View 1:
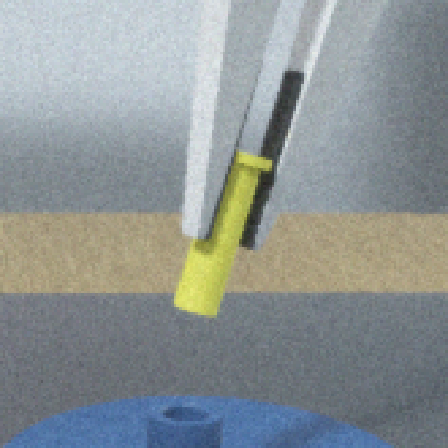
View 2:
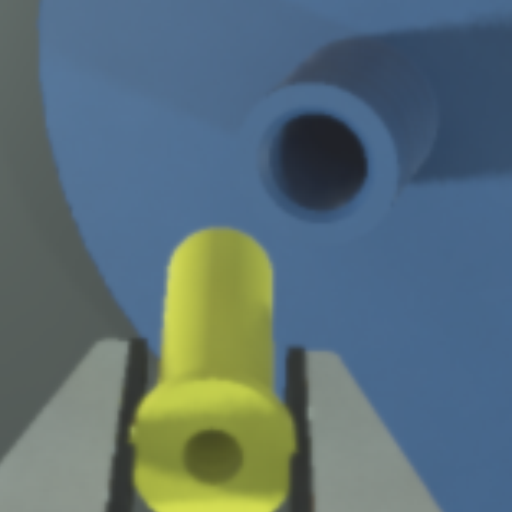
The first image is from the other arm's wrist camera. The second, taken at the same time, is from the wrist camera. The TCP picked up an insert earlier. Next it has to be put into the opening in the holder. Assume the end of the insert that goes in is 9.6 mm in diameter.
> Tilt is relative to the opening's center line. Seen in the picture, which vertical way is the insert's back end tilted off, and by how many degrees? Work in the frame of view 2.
Down, 4°
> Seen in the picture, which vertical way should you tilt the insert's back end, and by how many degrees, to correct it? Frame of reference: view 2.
Up, 4°
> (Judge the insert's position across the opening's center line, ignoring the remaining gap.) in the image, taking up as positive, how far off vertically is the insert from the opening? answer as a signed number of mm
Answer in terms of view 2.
-3.6 mm
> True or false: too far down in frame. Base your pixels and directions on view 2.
True
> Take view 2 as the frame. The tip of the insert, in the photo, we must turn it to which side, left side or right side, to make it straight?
right
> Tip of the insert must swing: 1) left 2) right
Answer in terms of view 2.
2
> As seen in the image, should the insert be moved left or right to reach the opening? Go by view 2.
Right
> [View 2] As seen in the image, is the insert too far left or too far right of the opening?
Too far left
